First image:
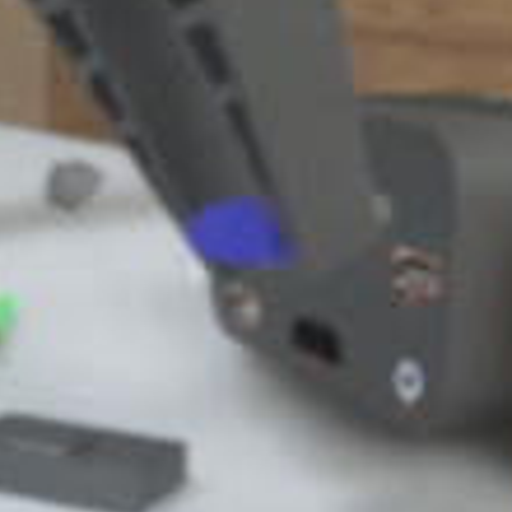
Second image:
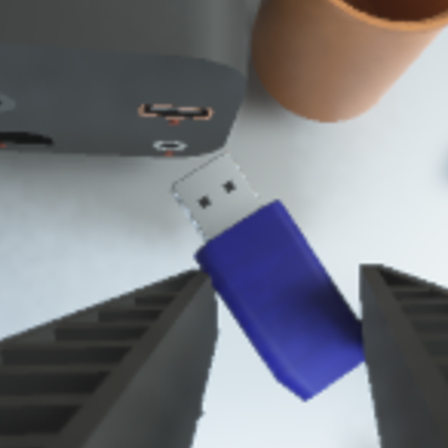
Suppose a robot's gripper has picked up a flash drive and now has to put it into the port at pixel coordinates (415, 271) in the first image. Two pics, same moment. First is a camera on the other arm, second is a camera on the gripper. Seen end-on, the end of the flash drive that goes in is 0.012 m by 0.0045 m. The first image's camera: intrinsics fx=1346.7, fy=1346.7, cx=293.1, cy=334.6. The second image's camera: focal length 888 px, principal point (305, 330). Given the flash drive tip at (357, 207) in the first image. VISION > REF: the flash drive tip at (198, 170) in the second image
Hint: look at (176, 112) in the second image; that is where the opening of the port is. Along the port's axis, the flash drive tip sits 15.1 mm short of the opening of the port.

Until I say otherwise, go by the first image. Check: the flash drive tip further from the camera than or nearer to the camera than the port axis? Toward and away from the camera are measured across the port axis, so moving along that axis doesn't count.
Nearer

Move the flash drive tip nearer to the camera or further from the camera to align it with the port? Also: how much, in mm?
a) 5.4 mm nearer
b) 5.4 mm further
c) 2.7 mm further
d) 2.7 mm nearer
b

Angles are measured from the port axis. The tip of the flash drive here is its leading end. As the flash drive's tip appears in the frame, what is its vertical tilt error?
Tip tilted up

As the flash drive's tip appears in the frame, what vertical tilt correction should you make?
Tip tilted down

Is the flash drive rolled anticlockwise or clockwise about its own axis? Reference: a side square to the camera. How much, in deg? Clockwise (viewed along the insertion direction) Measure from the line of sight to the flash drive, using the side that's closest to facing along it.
Unclear from this view: somewhere between 41° clockwise and 10° clockwise. A closer look or another angle would help.

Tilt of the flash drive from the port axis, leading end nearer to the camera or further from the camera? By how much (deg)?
33° further

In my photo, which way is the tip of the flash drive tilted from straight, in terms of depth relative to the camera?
Away from the camera

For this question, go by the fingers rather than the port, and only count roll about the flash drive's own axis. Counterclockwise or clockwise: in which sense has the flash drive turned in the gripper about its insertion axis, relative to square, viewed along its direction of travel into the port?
Clockwise

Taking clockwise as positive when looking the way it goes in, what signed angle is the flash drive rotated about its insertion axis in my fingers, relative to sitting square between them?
14°
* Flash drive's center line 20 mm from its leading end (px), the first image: (306, 220)
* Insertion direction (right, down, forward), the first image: [0.88, -0.07, 0.47]
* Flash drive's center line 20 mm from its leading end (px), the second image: (260, 263)
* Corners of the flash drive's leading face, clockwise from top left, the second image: (170, 185), (227, 150), (224, 157), (169, 191)
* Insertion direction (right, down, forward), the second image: [-0.01, -0.99, 0.10]
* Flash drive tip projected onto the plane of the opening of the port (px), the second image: (197, 89)
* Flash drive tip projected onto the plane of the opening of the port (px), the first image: (428, 204)
